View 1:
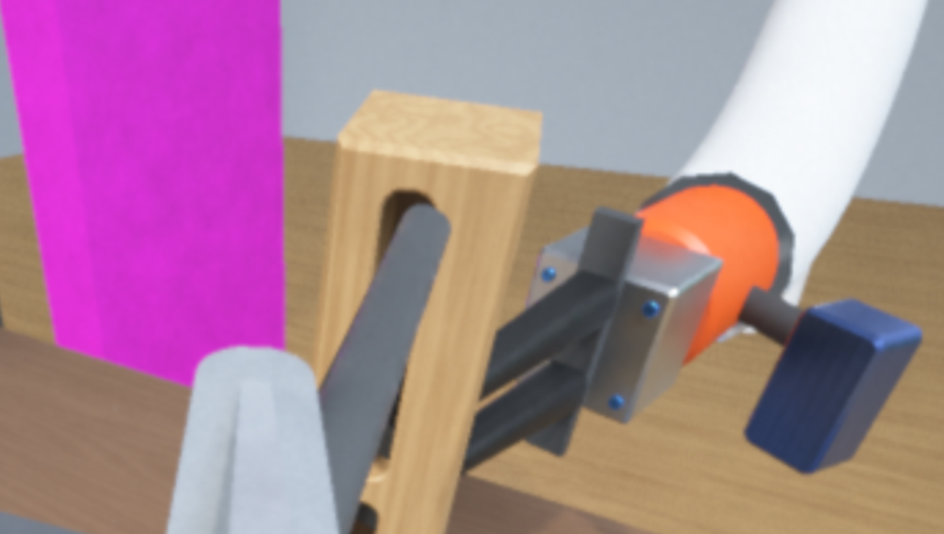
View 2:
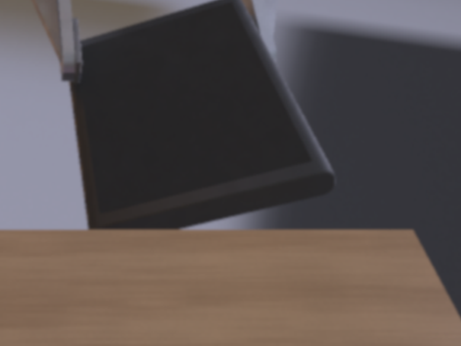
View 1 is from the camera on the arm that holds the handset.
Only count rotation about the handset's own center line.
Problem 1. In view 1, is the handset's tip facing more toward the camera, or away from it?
Away
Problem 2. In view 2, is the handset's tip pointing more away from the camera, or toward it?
Toward
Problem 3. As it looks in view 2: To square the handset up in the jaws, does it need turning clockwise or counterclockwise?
Clockwise
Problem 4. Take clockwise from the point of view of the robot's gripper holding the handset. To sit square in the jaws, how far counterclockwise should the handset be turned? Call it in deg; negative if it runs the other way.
+18
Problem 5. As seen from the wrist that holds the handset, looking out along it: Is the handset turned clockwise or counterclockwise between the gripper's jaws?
Clockwise
